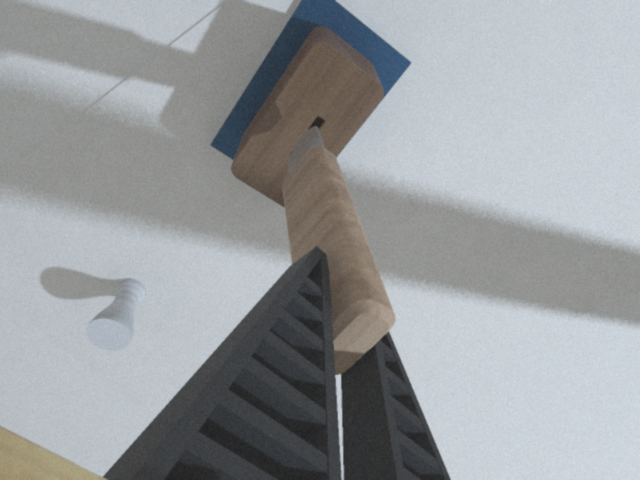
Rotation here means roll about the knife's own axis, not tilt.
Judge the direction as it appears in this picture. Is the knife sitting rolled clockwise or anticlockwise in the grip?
Anticlockwise
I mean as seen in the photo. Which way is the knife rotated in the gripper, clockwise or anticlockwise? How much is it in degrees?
Anticlockwise, 11 degrees
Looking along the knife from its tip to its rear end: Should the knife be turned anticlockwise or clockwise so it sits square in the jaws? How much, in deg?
Anticlockwise, 11 degrees
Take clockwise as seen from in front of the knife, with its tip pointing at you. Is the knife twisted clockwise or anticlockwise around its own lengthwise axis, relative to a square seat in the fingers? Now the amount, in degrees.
Clockwise, 11 degrees
